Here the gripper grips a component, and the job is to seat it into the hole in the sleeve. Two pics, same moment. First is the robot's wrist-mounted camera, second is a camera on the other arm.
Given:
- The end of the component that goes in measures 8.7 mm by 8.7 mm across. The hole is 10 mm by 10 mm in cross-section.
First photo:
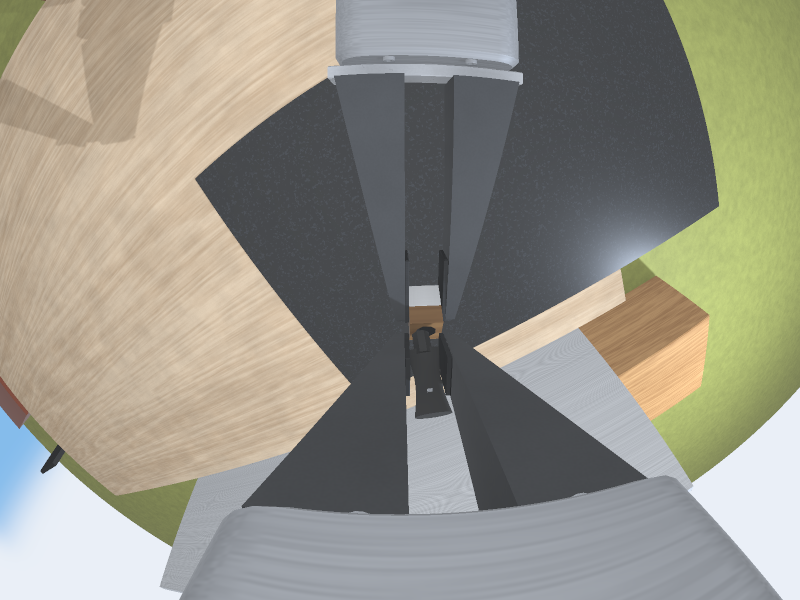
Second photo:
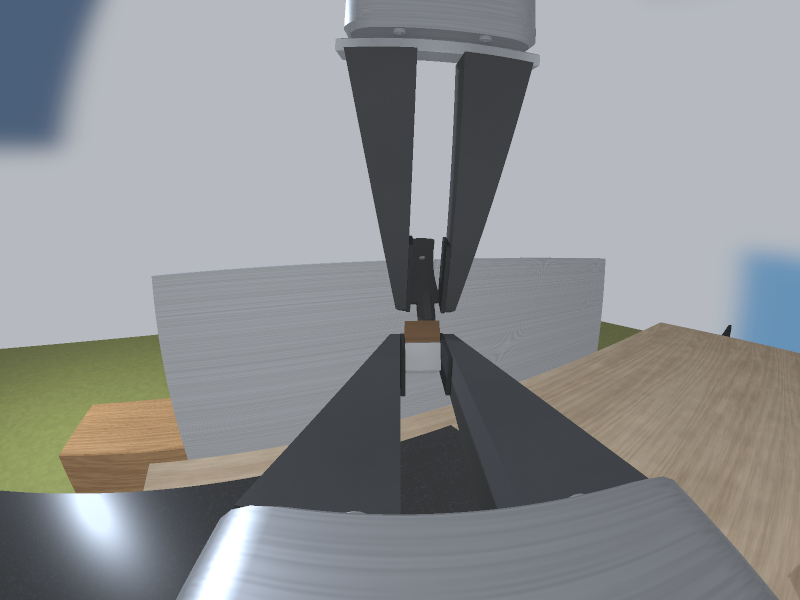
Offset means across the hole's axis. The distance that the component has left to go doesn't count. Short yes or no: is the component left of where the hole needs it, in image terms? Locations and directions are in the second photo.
No

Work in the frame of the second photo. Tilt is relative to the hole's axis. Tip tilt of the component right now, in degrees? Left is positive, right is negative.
-3.2°

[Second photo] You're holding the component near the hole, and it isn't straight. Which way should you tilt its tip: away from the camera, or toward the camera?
toward

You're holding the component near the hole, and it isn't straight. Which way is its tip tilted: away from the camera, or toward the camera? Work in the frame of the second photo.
away

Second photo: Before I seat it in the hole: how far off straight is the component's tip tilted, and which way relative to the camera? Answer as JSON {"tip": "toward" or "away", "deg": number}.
{"tip": "away", "deg": 4.0}
